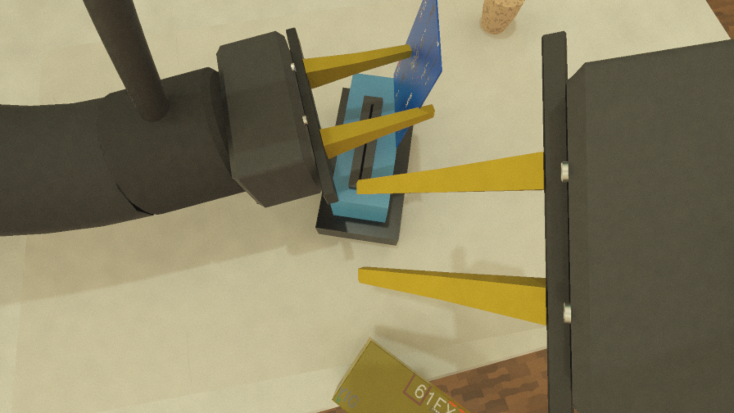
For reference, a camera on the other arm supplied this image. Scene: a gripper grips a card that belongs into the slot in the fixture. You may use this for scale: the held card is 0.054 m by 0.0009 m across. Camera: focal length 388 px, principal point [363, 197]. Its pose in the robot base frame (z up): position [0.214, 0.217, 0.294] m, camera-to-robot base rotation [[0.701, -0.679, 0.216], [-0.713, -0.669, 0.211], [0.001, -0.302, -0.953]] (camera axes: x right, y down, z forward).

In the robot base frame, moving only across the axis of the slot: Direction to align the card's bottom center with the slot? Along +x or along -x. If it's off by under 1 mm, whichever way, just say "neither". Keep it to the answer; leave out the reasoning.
-x
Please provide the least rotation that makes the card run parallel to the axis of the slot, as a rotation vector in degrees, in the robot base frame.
[-7, -5, 0]
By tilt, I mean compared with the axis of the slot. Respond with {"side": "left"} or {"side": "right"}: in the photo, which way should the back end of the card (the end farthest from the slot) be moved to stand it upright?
{"side": "left"}
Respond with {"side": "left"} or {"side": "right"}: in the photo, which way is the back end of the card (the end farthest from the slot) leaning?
{"side": "right"}
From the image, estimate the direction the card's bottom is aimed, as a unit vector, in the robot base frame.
[-0.08, 0.13, -0.99]
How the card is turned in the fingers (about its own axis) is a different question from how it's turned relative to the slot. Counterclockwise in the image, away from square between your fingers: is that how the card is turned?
No
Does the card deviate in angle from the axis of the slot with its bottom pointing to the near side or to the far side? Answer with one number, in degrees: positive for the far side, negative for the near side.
+1
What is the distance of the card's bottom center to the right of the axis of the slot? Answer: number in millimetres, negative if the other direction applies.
+17
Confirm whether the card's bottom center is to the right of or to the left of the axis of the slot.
Right
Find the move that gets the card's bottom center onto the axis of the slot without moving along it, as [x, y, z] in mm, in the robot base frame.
[-28.7, -1.2, 0.0]
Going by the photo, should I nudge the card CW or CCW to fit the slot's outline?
Nudge it 9° CW.
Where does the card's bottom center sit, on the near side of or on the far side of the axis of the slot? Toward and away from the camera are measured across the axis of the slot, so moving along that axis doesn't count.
Far side
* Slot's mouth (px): [366, 140]
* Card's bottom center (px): [395, 110]
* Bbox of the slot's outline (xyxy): [359, 105, 373, 177]
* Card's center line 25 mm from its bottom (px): [404, 90]
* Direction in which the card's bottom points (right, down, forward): [-0.15, 0.27, 0.95]
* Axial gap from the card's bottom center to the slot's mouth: 2 mm
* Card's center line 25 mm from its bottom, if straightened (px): [398, 88]
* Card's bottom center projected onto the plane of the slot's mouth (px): [394, 111]
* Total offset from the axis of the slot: 29 mm
